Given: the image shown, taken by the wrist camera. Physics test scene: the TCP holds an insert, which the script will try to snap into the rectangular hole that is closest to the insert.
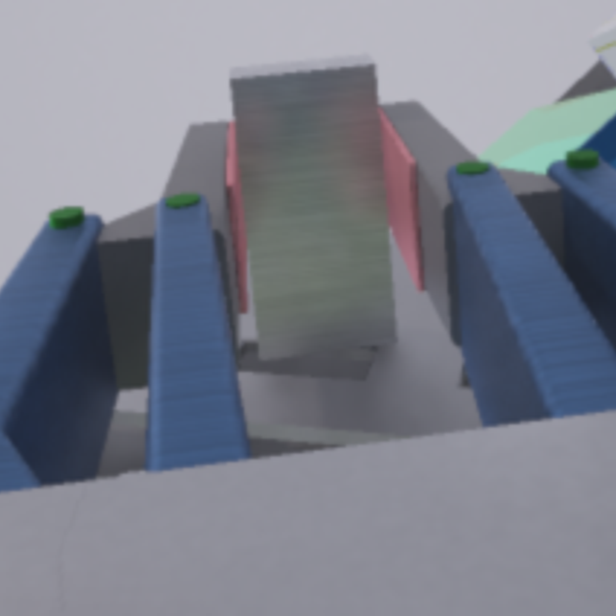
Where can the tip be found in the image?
(326, 338)

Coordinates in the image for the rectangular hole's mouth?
(300, 358)

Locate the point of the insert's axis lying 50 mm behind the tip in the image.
(303, 87)

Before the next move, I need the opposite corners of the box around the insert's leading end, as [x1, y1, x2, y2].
[258, 318, 397, 360]

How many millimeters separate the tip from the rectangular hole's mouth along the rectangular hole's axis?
1.4 mm

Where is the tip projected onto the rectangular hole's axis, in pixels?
(300, 351)

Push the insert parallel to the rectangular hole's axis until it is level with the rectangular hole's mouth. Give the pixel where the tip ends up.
(327, 345)

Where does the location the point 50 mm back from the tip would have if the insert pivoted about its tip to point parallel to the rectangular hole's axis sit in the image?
(303, 88)

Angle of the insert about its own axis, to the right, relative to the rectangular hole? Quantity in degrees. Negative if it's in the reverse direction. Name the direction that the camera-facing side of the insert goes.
21

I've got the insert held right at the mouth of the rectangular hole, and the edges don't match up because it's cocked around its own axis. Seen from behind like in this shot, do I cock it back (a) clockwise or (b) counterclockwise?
a

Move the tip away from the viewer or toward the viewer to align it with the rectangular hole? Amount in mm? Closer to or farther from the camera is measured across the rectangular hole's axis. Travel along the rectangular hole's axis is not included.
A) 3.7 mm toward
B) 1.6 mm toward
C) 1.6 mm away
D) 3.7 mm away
A
